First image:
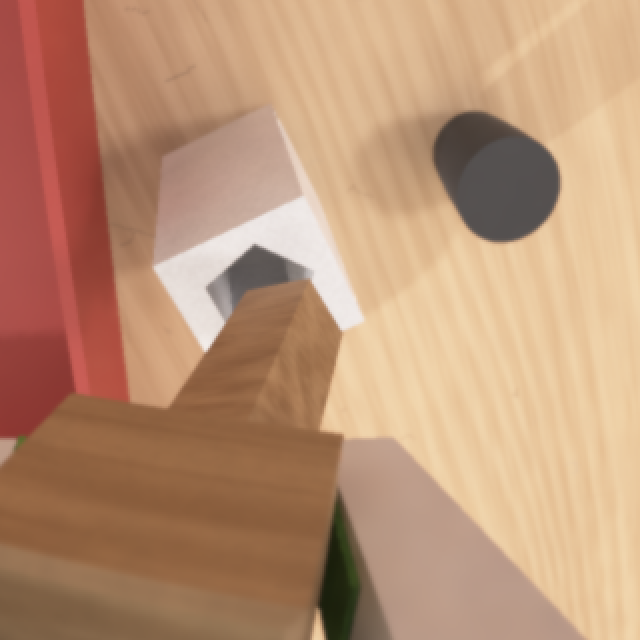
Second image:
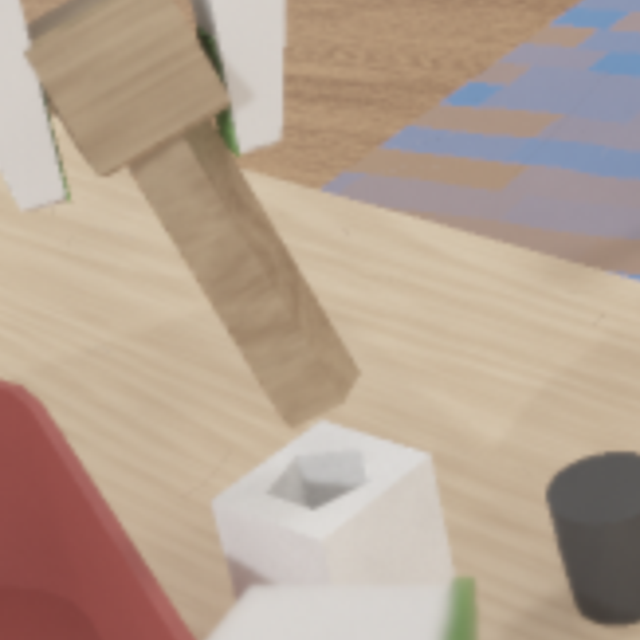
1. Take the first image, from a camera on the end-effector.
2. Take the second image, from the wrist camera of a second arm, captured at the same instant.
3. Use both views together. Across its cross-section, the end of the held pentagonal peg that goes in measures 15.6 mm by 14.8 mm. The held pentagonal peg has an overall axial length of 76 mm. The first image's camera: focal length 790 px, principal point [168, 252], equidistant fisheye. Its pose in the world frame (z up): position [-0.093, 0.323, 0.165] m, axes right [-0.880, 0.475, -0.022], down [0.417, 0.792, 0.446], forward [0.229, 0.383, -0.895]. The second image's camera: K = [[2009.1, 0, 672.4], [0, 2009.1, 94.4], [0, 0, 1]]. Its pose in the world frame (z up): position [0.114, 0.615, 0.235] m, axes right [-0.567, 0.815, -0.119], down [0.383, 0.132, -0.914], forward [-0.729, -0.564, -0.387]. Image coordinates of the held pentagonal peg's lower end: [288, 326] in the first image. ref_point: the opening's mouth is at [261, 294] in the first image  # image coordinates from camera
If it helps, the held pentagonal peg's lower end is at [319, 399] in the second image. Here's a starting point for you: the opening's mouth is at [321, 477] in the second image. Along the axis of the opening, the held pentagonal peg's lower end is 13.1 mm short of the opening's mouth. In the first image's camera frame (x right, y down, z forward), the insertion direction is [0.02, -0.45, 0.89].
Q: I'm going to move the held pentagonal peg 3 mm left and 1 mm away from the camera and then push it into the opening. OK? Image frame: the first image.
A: No. Tilt the held pentagonal peg's tail end 12 degrees right and 15 degrees away from the camera, pivoting on its tip. Roll it 28 degrees counterclockwise, as seen from its tail end. Then make that move, and push it straight in.
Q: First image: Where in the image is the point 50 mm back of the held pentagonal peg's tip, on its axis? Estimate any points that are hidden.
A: [207, 506]
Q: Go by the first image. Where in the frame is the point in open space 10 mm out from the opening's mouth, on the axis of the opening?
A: [267, 327]
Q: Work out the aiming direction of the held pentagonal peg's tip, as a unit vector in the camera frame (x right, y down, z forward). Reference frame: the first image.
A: [0.28, -0.24, 0.93]
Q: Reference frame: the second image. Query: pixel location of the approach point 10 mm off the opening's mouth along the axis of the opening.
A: [310, 426]
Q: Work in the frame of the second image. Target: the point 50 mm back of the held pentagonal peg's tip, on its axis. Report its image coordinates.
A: [166, 147]
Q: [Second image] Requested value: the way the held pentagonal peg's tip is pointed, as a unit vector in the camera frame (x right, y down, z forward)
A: [0.43, 0.85, 0.30]
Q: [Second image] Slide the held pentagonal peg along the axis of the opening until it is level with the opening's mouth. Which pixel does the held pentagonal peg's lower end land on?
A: [333, 466]
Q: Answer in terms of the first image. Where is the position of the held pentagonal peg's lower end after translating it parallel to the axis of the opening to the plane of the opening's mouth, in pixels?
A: [279, 283]
